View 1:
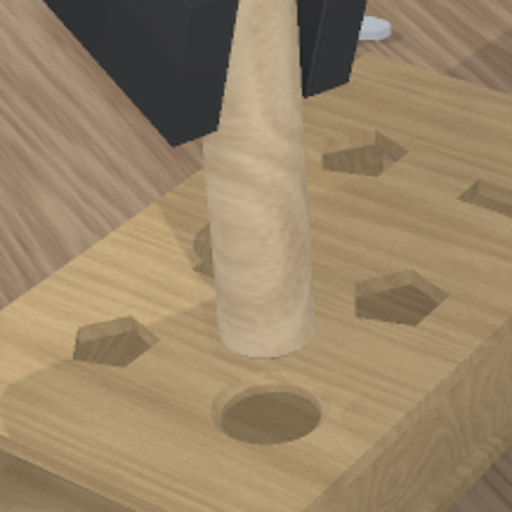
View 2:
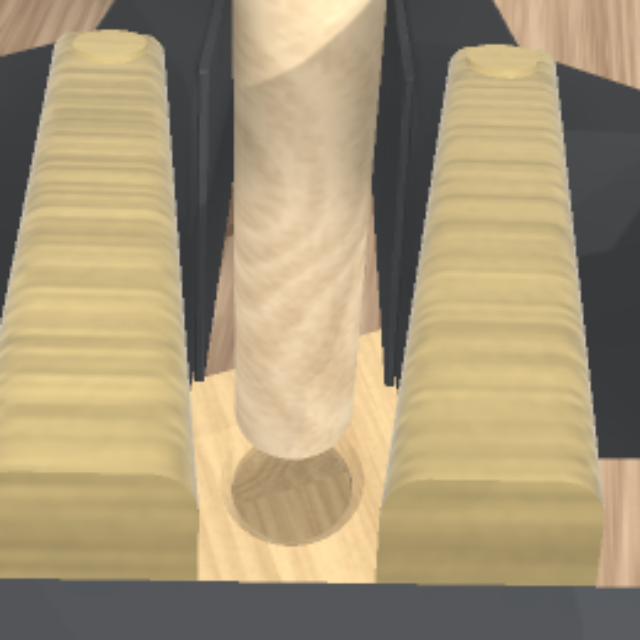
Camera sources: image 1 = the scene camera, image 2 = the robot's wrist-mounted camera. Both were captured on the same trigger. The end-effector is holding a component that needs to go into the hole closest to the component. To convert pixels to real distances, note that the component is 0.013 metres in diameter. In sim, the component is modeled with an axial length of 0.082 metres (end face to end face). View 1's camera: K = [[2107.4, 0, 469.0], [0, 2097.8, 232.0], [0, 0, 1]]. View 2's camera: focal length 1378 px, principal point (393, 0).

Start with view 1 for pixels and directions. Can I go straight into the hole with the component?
Yes. It's lined up and straight, so guide it straight in.
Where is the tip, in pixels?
(267, 335)
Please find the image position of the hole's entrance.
(270, 406)
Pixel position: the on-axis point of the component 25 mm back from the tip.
(256, 180)
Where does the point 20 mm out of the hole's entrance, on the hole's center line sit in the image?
(262, 289)
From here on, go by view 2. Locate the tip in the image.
(293, 412)
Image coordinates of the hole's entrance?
(292, 479)
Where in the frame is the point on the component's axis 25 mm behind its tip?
(299, 262)
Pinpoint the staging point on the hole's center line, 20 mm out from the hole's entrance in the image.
(296, 373)
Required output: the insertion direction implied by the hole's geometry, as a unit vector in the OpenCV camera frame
[-0.07, 0.78, 0.62]
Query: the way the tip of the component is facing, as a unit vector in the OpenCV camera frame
[-0.07, 0.78, 0.62]
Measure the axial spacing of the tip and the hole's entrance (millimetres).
12.5
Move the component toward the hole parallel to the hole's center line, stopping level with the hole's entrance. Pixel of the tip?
(291, 476)
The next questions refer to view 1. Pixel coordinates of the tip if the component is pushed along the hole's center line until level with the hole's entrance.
(272, 407)
